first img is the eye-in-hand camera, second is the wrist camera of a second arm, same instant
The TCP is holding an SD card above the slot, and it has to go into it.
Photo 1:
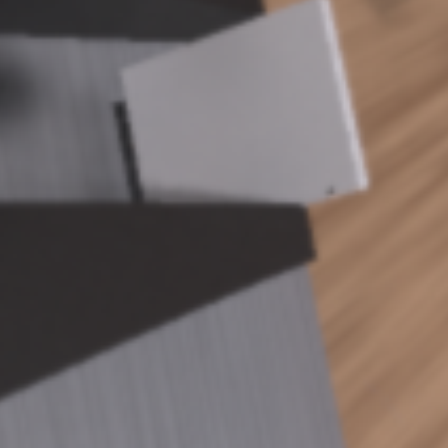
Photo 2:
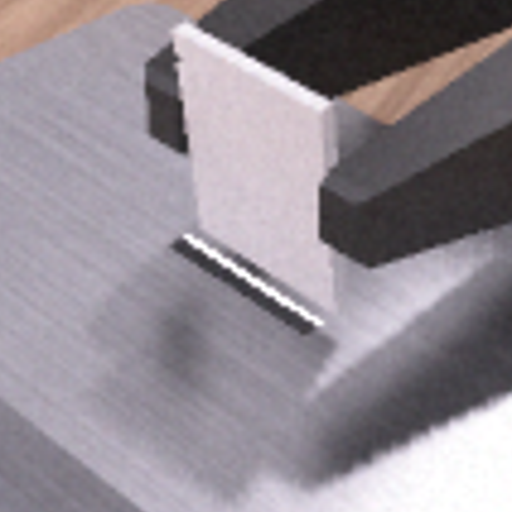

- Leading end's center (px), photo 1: [140, 157]
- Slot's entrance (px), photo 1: [137, 188]
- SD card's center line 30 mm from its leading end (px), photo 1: [330, 95]
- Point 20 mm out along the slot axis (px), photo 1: [247, 149]
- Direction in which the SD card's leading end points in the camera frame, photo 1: [-0.81, 0.25, 0.54]
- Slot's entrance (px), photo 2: [243, 283]
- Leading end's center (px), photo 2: [272, 268]
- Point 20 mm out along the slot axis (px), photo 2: [241, 156]
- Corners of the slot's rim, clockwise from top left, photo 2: [170, 245], [185, 236], [319, 323], [304, 333]
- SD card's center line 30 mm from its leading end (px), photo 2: [251, 78]
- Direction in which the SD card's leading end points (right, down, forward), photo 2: [0.01, 0.74, 0.67]
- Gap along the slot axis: 3 mm
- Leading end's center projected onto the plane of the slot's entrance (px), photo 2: [272, 288]
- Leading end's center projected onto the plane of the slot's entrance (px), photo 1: [122, 163]

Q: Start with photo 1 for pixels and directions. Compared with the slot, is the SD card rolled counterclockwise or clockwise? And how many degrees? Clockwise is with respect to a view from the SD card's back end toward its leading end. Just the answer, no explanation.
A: 0°

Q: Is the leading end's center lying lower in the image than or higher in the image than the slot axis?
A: Higher

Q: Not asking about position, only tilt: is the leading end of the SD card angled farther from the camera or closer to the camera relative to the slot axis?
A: Closer

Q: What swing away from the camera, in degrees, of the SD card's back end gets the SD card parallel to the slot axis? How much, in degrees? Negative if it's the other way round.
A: -6

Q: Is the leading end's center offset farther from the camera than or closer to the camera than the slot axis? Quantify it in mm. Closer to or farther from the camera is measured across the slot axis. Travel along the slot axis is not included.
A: Closer, 1 mm

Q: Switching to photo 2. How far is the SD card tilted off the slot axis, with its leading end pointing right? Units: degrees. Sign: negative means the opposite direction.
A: 5
